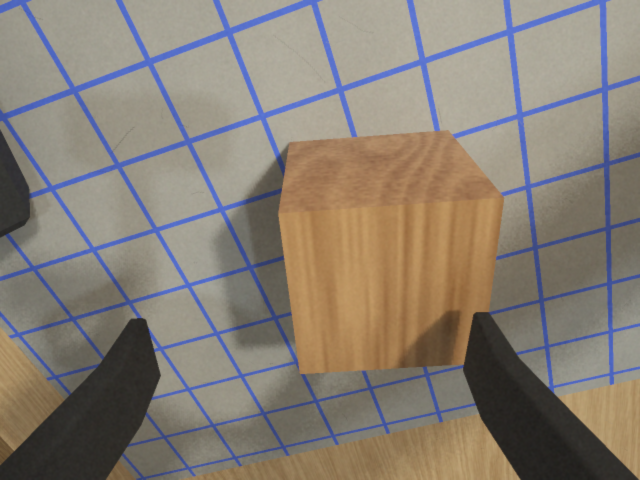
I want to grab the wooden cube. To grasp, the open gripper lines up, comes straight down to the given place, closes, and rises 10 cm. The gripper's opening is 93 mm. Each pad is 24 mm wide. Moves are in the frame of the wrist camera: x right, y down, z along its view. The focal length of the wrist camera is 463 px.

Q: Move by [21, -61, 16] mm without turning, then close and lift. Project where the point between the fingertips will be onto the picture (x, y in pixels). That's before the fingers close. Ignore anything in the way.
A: [374, 151]

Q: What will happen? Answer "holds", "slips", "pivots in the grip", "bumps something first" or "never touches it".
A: holds

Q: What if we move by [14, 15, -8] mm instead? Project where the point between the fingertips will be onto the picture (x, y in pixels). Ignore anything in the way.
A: [359, 406]

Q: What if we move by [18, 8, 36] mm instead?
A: [360, 345]

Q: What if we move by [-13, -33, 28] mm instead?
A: [275, 235]
